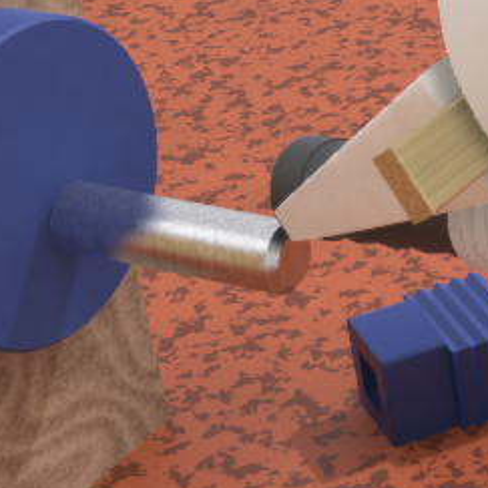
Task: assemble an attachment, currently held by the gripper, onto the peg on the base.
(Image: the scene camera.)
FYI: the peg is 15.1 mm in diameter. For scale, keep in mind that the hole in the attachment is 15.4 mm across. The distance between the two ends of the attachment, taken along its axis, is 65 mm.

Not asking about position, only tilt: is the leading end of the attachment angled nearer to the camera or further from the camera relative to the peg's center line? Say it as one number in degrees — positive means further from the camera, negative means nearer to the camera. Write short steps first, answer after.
If it were straight, the attachment would be seen about 55° from end-on
It's seen about 43° from end-on
Its rear end leans 55 - 43 = 12° nearer to the camera, so its leading end points further from the camera
Answer: 12
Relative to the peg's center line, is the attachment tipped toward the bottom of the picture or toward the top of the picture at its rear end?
Up
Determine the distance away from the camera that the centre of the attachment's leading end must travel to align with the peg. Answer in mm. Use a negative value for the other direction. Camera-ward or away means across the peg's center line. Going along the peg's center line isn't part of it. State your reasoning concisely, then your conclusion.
Leading end at (307, 185), peg at (294, 259)
Gap along the axis ≈ 2.4 mm
Pushed straight on, it lands at (297, 184)
Its miss has a component of 12.3 px nearer to the camera
Scale that way ≈ 2.9 px/mm
Offset = 12.3 / 2.9 = 4.2 mm
Answer: 4.2
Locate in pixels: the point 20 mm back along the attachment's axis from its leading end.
(377, 195)
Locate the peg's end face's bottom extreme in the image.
(289, 286)
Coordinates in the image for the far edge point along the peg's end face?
(310, 262)
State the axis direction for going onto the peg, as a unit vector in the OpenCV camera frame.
[-0.87, -0.11, 0.48]
